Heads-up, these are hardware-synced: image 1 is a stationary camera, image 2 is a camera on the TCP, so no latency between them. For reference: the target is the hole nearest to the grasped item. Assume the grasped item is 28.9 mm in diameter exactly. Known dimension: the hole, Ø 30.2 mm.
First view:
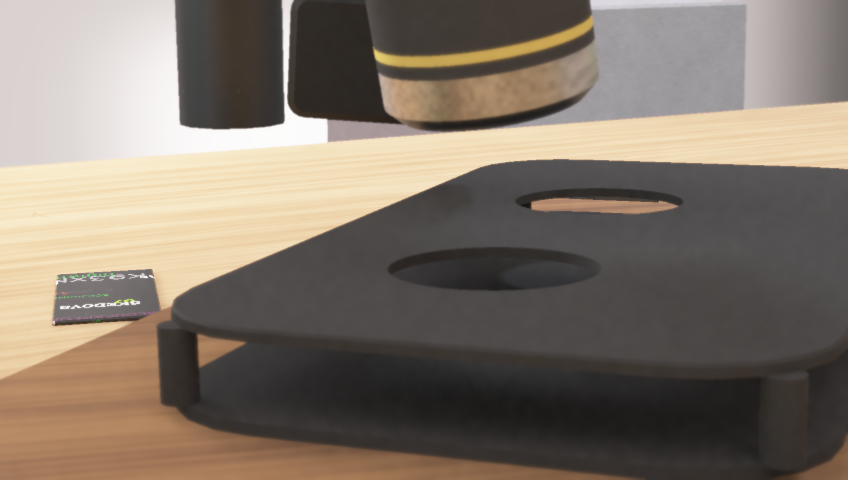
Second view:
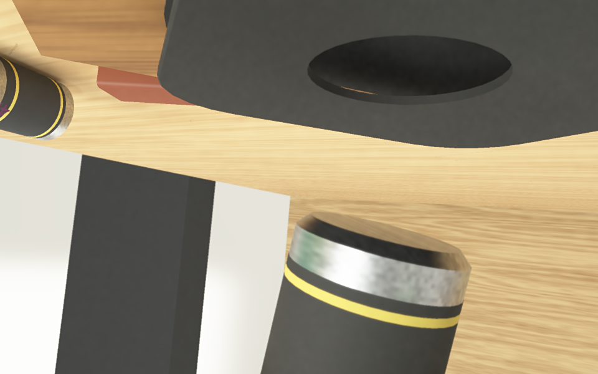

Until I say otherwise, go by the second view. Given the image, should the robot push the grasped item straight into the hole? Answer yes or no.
No. Tilt the grasped item's rear end 10° right and 6° closer to the camera, pivoting on its leading end. Shift the grasped item 1.8 mm right and 6.8 mm closer to the camera. Then slide it straight in.
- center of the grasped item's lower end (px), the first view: [493, 104]
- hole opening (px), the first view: [494, 267]
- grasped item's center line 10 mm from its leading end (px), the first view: [482, 30]
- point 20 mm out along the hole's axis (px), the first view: [493, 126]
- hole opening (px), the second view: [404, 77]
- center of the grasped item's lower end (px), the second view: [383, 230]
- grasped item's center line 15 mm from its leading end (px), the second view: [362, 317]
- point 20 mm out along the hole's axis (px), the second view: [396, 206]
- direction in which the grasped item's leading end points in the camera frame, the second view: [0.23, -0.97, -0.05]
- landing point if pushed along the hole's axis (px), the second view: [392, 90]
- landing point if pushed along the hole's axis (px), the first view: [494, 277]
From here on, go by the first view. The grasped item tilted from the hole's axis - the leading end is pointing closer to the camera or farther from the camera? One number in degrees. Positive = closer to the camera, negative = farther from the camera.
-9
